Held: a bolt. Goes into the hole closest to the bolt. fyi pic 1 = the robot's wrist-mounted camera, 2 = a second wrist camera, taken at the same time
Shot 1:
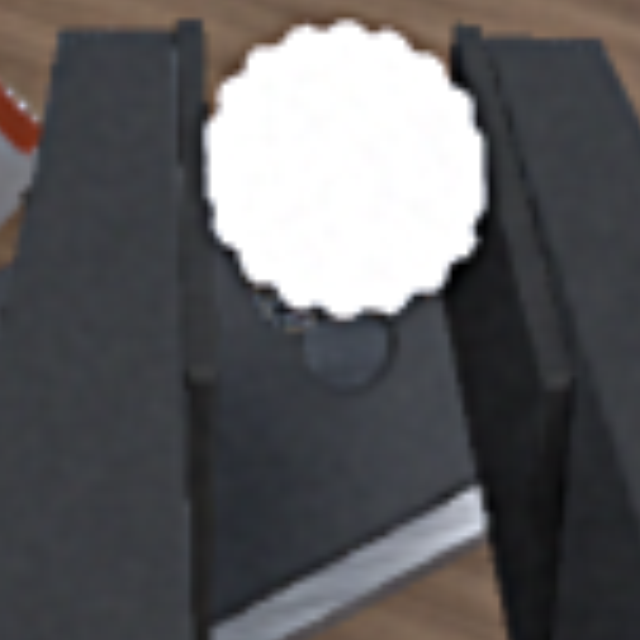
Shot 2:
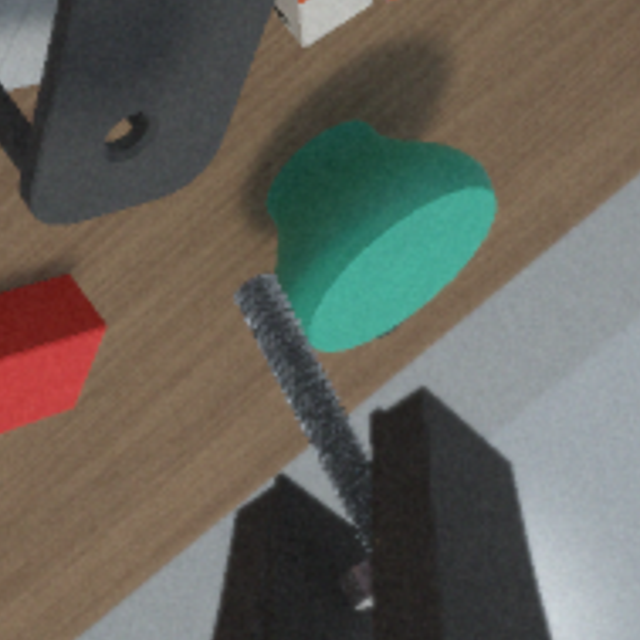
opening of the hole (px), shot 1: (342, 339)
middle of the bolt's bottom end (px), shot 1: (291, 285)
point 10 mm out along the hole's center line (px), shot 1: (329, 321)
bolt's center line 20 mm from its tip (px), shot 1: (314, 234)
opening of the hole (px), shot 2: (131, 137)
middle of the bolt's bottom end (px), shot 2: (253, 285)
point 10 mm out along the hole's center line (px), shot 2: (174, 194)
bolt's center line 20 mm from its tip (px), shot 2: (328, 428)
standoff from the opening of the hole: 26.2 mm
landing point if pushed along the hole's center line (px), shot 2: (135, 132)
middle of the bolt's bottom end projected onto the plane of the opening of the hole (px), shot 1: (331, 339)
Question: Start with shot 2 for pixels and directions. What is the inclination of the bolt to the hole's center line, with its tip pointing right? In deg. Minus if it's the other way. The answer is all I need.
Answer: 10
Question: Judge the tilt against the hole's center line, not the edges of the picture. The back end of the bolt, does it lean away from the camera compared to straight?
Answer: Yes
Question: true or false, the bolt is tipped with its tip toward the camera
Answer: true
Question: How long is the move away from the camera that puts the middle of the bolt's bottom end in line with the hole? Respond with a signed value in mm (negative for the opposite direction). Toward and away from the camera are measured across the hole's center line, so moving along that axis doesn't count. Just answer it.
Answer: 0.3
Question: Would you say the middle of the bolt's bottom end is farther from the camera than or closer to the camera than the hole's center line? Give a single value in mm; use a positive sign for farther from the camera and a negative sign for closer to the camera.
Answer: -0.3
